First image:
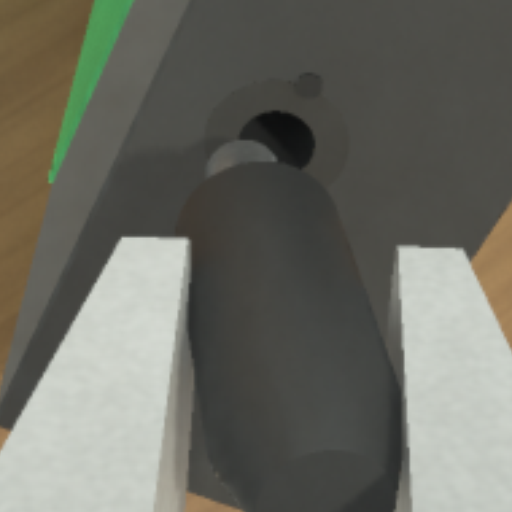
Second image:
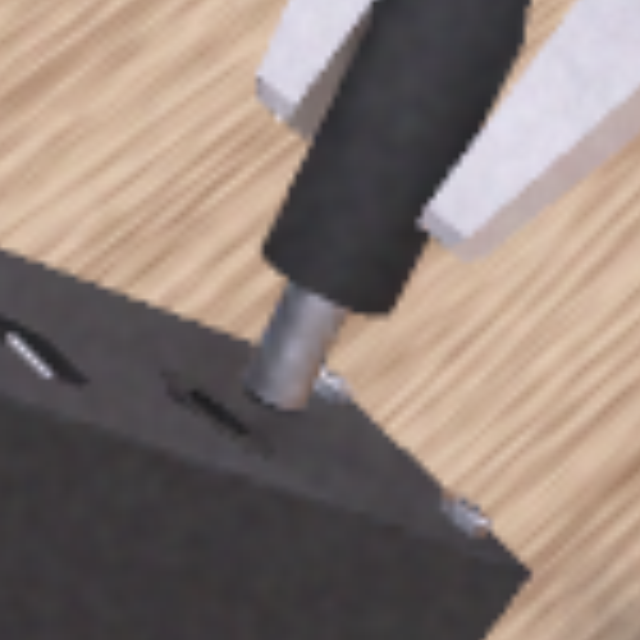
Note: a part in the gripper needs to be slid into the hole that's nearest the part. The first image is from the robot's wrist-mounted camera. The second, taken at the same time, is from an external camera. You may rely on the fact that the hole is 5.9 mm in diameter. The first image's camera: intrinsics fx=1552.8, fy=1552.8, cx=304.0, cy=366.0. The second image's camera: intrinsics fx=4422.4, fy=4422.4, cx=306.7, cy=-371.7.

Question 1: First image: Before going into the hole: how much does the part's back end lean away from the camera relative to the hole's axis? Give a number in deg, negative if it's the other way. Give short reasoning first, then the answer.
If it were straight, the part would be seen about 33° from end-on
It's seen about 26° from end-on
Its back end leans 33 - 26 = 7° closer to the camera, so its leading end points farther from the camera
Answer: -7
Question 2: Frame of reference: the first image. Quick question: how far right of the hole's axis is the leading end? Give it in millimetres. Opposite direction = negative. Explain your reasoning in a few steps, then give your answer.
Leading end at (241, 168), hole at (276, 144)
Gap along the axis ≈ 3.1 mm
Pushed straight in, it lands at (242, 146)
Its miss has a component of 33.3 px left
Scale that way ≈ 13.09 px/mm
Offset = 33.3 / 13.09 = 2.5 mm
Answer: -2.5
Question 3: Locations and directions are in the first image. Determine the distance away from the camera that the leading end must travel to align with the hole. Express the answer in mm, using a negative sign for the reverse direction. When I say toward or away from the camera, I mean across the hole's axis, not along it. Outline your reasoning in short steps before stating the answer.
The first image: leading end at (241, 168), hole at (276, 144)
The second image: leading end at (267, 401), hole at (218, 413)
Let g be the gap along the axis, d the offset away from the first image's camera, and s the offset to the right in the first image
s ≈ -2.5 mm
In the first image it looks 2.0 mm out along the axis: 0.53 g + 0.85 d + 0.02 s = 2.0
In the second image it looks 3.0 mm out along the axis: 0.98 g + 0.2 d + 0.04 s = 3.0
Solving: g = 3.1 mm, d = 0.5 mm
Answer: -0.5
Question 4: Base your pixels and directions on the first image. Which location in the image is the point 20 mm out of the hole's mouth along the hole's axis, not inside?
(267, 304)
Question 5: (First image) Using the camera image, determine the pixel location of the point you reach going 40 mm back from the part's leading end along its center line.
(321, 490)
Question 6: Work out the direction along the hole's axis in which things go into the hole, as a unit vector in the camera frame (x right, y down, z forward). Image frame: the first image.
[0.02, -0.64, 0.77]
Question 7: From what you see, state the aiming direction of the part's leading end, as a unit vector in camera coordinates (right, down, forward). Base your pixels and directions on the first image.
[-0.14, -0.54, 0.83]
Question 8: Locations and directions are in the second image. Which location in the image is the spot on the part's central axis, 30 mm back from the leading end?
(430, 66)
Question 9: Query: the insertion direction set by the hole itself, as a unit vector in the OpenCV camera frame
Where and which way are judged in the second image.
[-0.59, 0.81, 0.05]
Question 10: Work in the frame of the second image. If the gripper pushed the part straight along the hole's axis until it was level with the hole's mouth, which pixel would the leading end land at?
(244, 433)
